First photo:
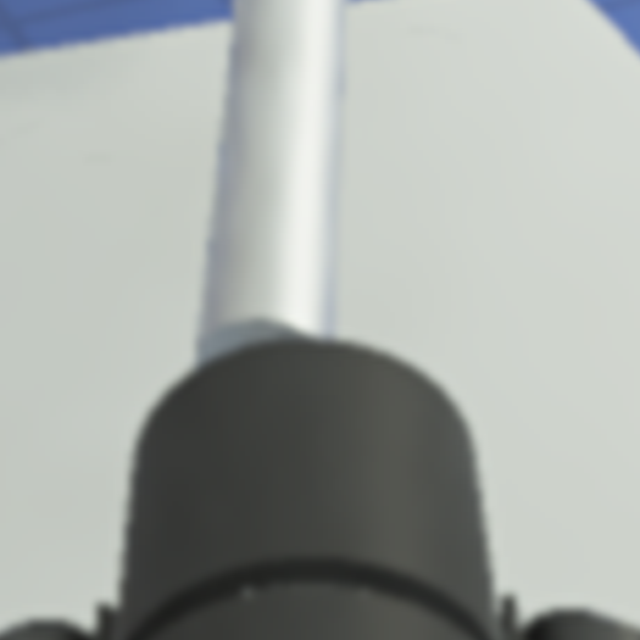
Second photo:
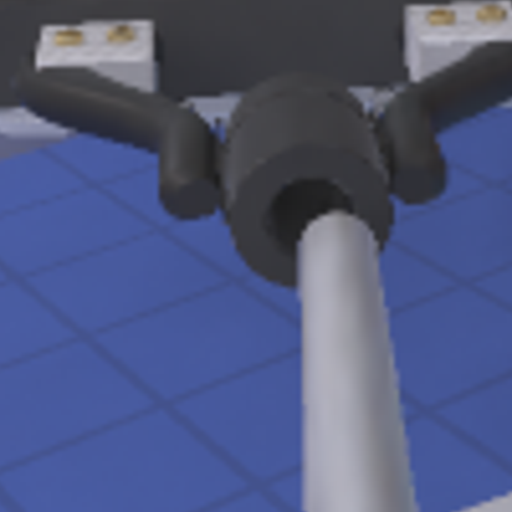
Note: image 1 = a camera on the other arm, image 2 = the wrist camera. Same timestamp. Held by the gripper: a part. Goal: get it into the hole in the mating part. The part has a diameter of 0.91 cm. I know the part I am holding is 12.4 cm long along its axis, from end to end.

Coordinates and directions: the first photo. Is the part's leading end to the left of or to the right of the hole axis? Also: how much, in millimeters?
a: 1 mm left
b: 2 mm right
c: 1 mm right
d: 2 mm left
d
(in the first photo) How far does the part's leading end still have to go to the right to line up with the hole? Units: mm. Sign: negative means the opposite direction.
2
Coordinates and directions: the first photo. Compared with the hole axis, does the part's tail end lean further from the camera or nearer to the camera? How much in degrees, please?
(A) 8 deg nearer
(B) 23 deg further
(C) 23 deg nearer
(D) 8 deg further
A
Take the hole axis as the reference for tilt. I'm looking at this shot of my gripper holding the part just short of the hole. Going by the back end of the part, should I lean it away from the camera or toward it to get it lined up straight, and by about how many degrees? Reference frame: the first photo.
Away from the camera, 8°
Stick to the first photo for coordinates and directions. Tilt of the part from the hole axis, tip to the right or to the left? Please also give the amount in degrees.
3 deg left
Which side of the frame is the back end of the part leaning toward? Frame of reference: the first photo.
Right
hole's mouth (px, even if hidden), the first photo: (304, 468)
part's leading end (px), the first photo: (264, 368)
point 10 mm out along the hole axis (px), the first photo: (302, 354)
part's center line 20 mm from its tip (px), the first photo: (279, 154)
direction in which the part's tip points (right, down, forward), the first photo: [-0.03, 0.54, -0.84]
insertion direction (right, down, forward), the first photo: [0.02, 0.43, -0.90]
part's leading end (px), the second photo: (337, 248)
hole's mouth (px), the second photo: (312, 219)
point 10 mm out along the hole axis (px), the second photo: (318, 256)
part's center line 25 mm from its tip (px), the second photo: (344, 329)
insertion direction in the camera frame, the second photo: [-0.13, -0.40, 0.91]
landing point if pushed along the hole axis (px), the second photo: (331, 217)
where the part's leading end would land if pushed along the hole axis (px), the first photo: (263, 468)
